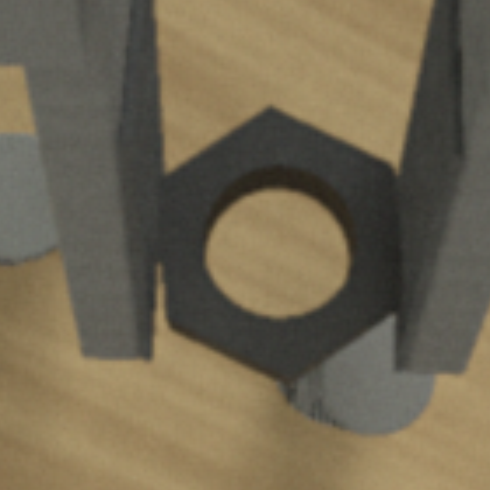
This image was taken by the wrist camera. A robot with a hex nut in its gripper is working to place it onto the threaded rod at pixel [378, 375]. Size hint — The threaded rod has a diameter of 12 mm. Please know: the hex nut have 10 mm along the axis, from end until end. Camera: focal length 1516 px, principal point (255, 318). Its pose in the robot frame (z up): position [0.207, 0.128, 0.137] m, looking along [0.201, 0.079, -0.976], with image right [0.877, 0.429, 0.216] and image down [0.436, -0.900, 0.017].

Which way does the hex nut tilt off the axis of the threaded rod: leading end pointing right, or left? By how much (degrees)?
12° right

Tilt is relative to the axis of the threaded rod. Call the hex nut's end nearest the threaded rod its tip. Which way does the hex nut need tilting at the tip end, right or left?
Left

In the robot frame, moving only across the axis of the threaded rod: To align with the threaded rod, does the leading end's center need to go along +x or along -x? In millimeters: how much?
16 mm +x

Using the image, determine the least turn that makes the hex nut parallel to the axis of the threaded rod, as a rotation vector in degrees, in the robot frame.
[2, 14, 0]

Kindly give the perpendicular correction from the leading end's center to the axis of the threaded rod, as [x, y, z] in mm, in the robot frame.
[15.6, -4.3, 0.0]

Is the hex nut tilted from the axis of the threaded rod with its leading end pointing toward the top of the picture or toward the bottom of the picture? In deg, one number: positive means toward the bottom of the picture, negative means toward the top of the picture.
8

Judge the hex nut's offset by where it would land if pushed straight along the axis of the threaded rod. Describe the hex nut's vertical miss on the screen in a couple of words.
Too far up

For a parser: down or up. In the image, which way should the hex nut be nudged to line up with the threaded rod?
down

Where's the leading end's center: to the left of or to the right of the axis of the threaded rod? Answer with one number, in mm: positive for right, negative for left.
-12

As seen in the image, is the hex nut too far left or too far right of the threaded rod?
Too far left

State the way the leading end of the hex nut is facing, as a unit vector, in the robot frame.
[0.24, -0.03, -0.97]

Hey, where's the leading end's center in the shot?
(277, 259)

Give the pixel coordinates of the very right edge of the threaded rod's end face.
(436, 375)

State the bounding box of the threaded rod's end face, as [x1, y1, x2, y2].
[320, 315, 436, 436]

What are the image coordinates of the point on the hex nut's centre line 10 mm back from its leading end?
(279, 240)

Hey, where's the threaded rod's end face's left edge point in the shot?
(320, 376)

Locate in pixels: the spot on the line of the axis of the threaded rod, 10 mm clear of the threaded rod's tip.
(412, 381)

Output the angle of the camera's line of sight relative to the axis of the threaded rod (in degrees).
17

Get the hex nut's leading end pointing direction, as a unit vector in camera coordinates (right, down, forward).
[-0.01, 0.11, 0.99]

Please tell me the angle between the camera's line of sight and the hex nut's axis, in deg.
9

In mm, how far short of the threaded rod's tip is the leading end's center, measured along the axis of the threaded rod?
9 mm

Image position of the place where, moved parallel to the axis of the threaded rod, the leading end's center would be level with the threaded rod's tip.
(253, 261)

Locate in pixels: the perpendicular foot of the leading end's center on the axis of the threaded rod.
(410, 381)
